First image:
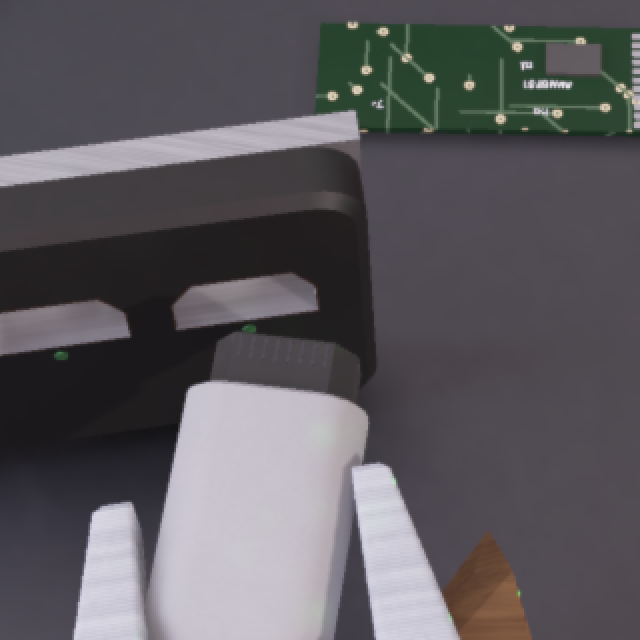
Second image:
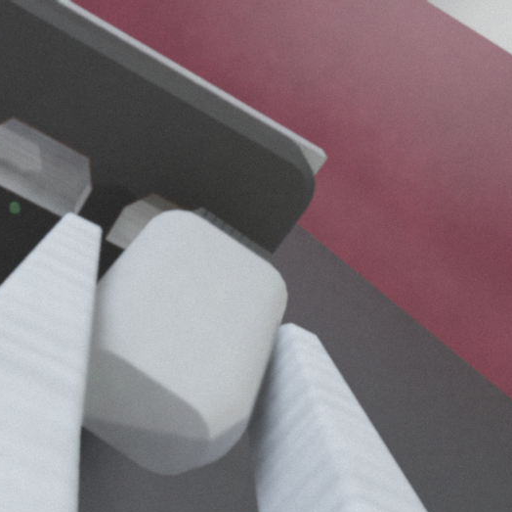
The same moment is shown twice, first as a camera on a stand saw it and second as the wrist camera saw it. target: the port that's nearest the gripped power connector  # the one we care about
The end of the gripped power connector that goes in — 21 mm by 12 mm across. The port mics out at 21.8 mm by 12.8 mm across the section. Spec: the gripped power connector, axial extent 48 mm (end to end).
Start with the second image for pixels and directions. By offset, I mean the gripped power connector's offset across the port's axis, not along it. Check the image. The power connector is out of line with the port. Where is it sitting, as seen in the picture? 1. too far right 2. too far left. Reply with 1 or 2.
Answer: 1

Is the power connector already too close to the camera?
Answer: Yes

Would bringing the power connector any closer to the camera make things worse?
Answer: Yes

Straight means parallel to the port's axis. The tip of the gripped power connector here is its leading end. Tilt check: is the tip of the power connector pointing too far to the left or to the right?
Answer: right

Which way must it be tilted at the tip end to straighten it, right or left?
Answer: left

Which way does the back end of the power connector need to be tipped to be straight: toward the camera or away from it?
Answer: The back end needs to be tipped away from the camera.
